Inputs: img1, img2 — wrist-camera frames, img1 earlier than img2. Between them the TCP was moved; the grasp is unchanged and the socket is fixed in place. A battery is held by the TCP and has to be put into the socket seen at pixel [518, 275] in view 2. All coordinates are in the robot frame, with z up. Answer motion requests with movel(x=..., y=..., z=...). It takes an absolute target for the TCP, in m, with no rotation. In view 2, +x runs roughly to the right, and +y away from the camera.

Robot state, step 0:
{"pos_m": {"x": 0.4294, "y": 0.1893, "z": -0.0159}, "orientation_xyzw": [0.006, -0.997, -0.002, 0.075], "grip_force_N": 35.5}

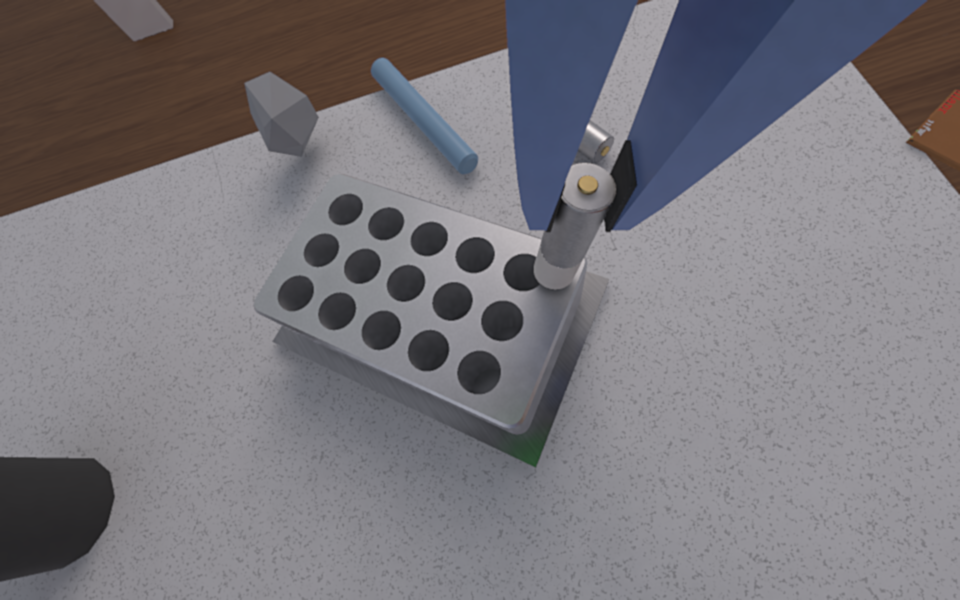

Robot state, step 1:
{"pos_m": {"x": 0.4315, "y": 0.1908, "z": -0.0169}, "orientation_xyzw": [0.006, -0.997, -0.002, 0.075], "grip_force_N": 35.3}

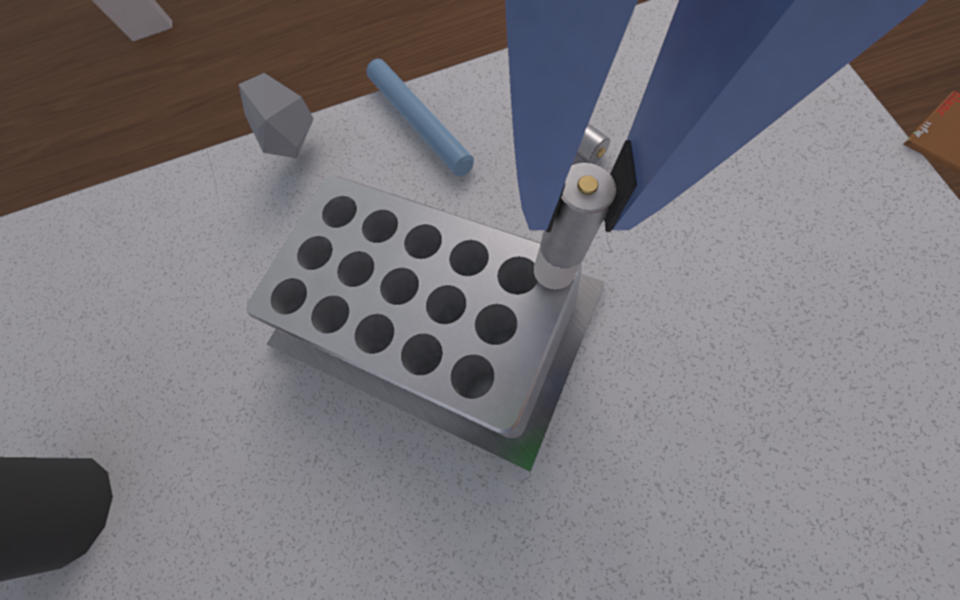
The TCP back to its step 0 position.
movel(x=0.4294, y=0.1893, z=-0.0159)

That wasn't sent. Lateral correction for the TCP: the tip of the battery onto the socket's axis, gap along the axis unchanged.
movel(x=0.4188, y=0.1905, z=-0.0169)
